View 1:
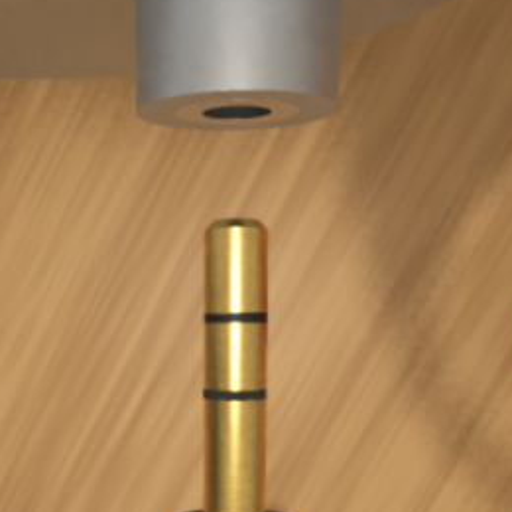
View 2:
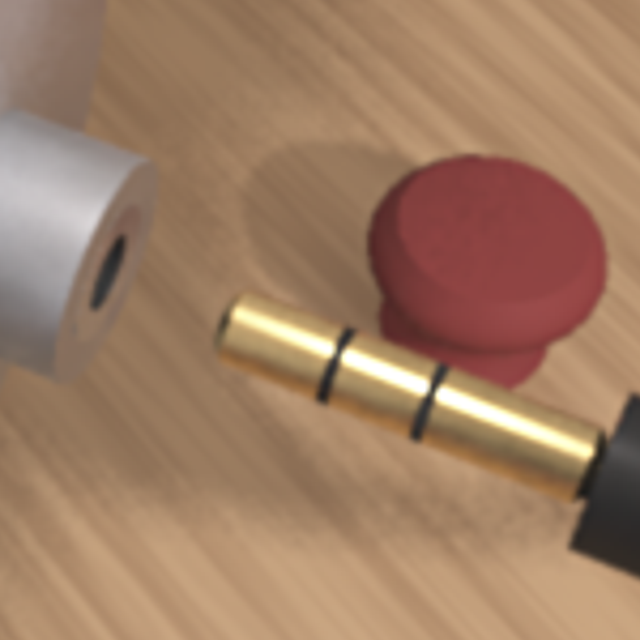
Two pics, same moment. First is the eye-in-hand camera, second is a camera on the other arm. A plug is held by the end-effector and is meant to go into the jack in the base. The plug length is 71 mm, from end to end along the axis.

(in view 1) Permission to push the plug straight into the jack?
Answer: Yes. It's lined up and straight, so guide it straight in.
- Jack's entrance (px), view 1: [236, 112]
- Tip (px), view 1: [236, 220]
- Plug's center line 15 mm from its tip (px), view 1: [235, 373]
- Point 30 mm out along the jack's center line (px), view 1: [235, 420]
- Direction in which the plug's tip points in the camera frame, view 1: [-0.01, -0.99, -0.12]
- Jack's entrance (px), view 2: [108, 273]
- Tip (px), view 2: [224, 321]
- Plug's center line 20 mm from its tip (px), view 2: [468, 418]
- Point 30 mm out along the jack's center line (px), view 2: [465, 416]
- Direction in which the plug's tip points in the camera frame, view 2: [-0.88, -0.35, 0.33]
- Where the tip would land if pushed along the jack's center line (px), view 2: [107, 274]
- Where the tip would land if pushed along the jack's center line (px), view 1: [236, 112]

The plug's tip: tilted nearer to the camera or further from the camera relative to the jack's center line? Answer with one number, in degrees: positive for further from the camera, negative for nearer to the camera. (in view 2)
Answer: 0
